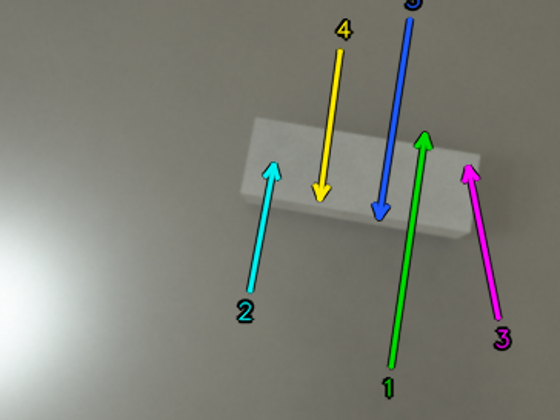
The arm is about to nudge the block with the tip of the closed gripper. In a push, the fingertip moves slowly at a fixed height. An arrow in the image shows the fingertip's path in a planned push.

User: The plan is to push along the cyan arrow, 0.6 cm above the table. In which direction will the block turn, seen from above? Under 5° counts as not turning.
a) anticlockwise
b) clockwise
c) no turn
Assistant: b

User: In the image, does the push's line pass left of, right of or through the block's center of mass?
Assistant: Left of it

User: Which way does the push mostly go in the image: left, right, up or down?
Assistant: up

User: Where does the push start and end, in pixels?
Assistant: From (250, 290) to (273, 165)
